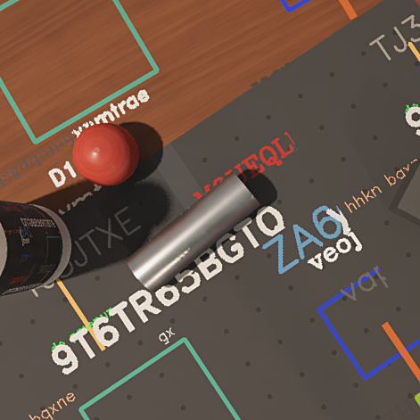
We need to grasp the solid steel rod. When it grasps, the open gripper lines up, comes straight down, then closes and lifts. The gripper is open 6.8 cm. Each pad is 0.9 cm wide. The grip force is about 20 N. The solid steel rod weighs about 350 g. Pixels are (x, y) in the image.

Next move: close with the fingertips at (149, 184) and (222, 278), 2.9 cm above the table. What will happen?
The fingers miss it, and close on air.
